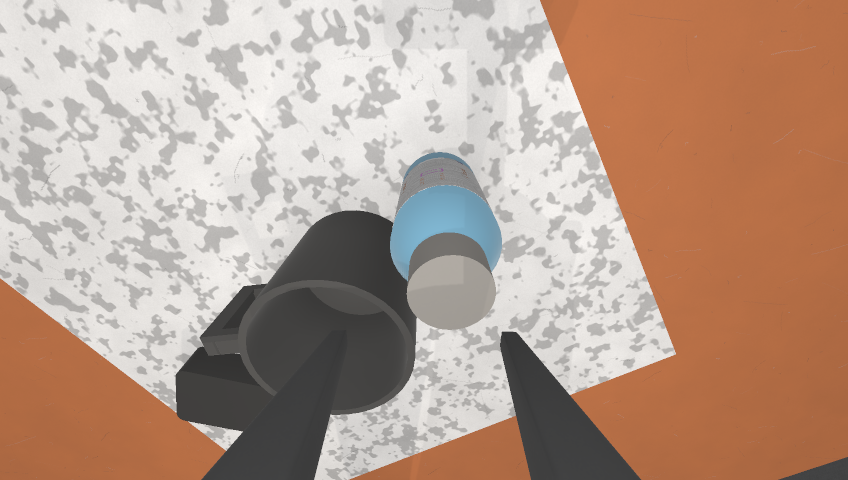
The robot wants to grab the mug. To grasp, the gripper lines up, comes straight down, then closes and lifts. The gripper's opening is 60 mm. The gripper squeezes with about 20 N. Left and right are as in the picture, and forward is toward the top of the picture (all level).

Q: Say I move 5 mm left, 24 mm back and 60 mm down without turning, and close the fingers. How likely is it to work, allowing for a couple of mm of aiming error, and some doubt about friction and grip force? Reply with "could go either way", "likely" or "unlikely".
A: likely

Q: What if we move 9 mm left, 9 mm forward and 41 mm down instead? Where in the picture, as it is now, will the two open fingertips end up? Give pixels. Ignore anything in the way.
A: [343, 265] and [467, 266]

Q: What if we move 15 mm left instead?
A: [309, 337] and [462, 338]

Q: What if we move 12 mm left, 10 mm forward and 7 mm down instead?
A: [318, 304] and [470, 306]

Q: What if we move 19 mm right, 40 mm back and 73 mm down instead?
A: [407, 308] and [502, 309]

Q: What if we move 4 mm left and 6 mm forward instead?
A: [335, 324] and [492, 326]

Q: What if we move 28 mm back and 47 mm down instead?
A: [369, 319] and [479, 320]

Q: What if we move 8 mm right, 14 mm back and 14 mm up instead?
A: [364, 391] and [526, 393]

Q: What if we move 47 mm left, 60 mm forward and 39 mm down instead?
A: [241, 160] and [385, 161]
